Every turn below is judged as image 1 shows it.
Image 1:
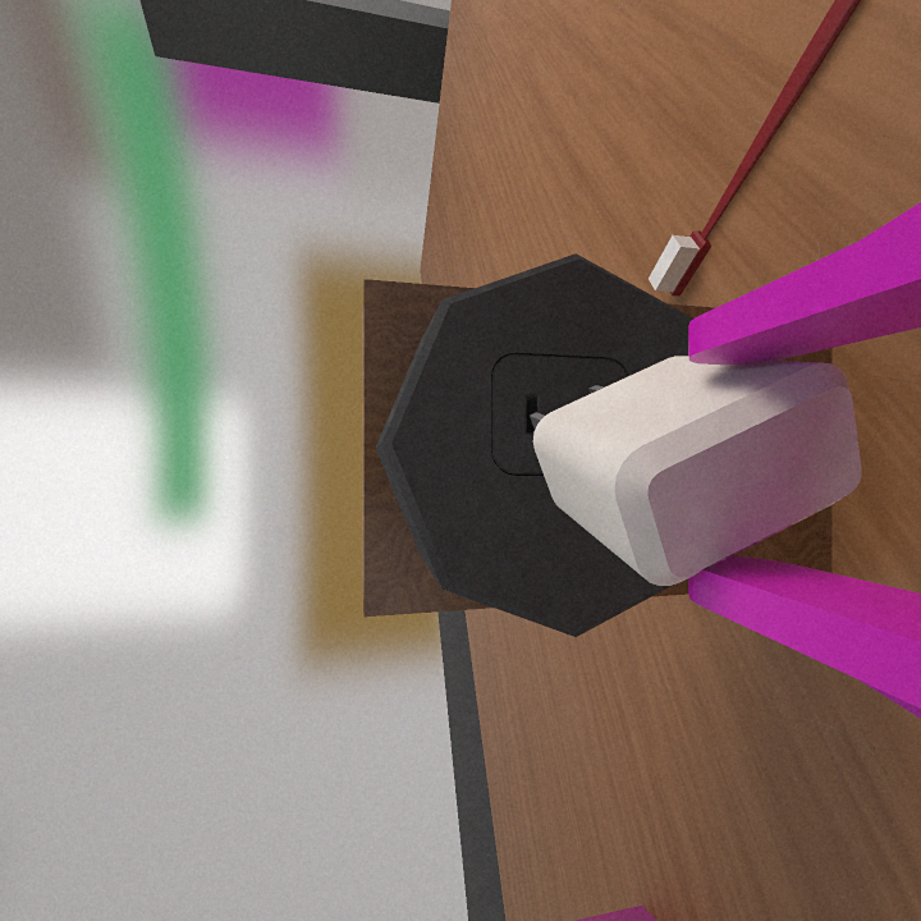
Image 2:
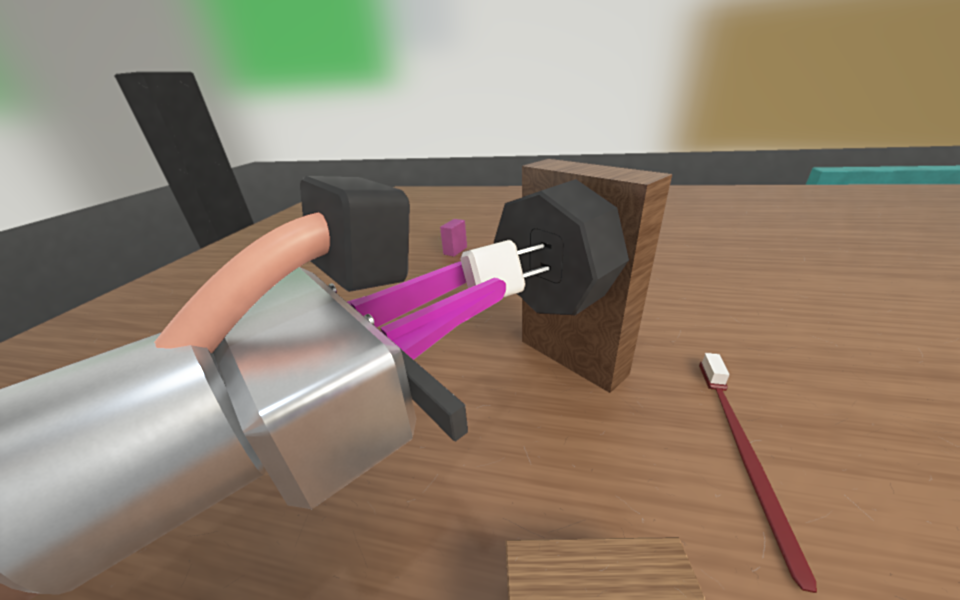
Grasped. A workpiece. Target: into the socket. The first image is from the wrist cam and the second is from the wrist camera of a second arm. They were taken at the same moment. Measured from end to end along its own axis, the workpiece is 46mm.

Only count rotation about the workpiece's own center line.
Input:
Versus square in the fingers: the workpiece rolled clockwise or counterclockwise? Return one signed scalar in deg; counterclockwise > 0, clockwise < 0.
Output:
+25

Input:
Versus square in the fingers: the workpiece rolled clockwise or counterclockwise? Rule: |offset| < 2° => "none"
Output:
counterclockwise

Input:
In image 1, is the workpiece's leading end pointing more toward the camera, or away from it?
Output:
away
